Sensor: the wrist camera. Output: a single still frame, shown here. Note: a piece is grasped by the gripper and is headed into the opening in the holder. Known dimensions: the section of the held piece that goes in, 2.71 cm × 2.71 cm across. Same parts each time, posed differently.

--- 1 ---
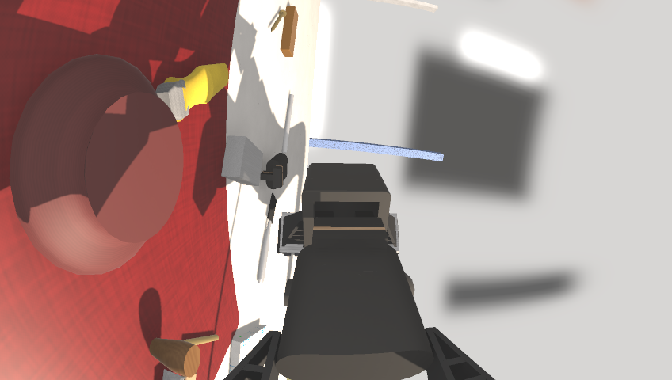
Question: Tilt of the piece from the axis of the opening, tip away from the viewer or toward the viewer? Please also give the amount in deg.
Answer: 0 deg
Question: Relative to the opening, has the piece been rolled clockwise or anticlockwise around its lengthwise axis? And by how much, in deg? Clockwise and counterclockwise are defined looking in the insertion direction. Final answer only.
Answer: 0 deg
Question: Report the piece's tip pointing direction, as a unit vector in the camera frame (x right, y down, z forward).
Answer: [0.02, -0.41, 0.91]

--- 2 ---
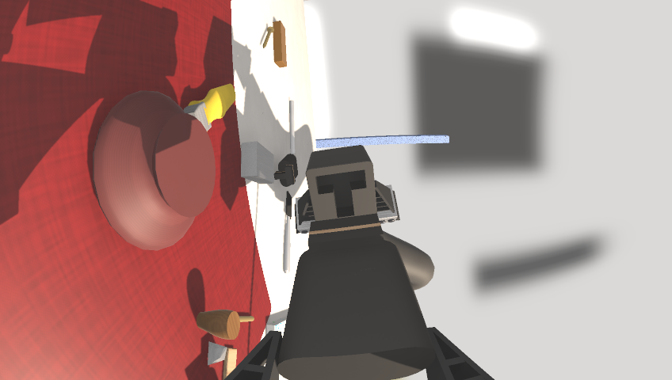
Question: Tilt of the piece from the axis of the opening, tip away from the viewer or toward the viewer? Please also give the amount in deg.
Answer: 0 deg
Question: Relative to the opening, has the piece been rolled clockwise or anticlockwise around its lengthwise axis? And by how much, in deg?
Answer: 0 deg
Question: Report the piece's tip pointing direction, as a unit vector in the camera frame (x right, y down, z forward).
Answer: [0.03, -0.41, 0.91]

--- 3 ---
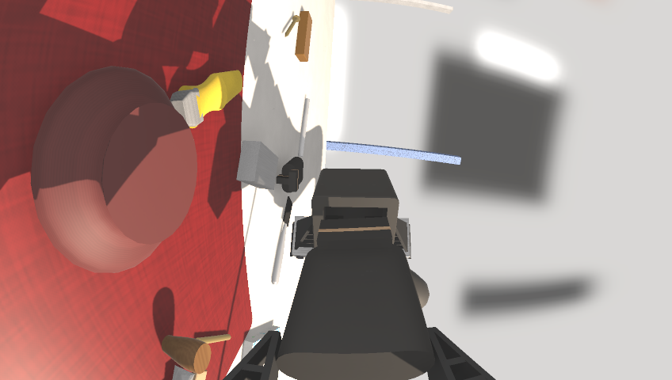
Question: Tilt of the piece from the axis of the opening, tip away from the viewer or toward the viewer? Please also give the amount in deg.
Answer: 0 deg
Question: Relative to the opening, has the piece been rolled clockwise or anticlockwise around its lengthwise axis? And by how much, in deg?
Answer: 4 deg anticlockwise
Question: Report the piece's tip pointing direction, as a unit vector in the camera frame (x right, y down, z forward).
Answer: [0.09, -0.40, 0.91]

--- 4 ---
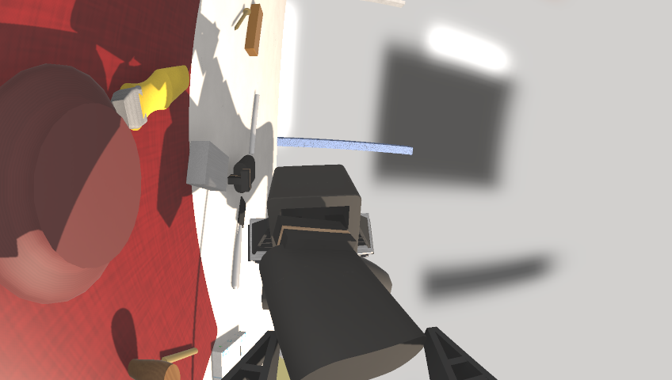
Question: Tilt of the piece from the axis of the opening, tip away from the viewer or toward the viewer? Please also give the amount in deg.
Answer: 2 deg toward
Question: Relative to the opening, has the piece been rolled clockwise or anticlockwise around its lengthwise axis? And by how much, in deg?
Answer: 18 deg clockwise
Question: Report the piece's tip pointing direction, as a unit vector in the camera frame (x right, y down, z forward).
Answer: [-0.37, -0.41, 0.83]

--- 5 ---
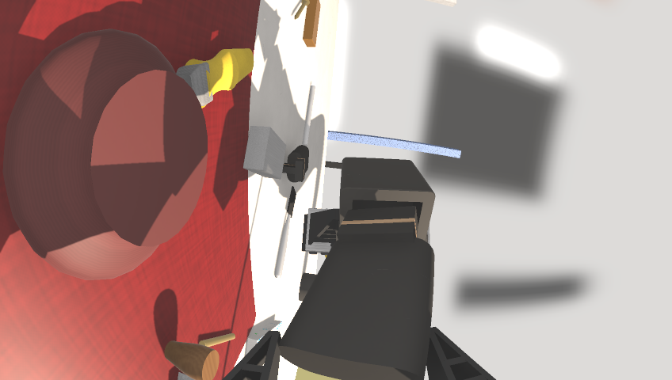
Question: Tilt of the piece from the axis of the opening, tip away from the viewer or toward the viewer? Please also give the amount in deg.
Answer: 2 deg toward
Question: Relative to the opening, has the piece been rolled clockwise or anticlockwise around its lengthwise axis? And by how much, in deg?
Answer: 16 deg anticlockwise
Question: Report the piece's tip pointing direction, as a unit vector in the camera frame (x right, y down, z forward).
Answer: [0.35, -0.52, 0.78]

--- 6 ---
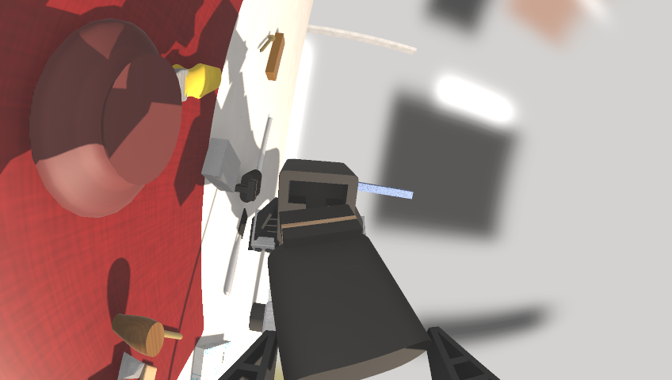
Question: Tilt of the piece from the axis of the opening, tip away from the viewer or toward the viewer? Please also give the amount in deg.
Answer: 17 deg toward
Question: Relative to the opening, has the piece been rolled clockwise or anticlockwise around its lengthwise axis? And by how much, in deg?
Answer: 6 deg anticlockwise
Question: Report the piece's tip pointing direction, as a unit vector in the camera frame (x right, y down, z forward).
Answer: [-0.26, -0.52, 0.82]
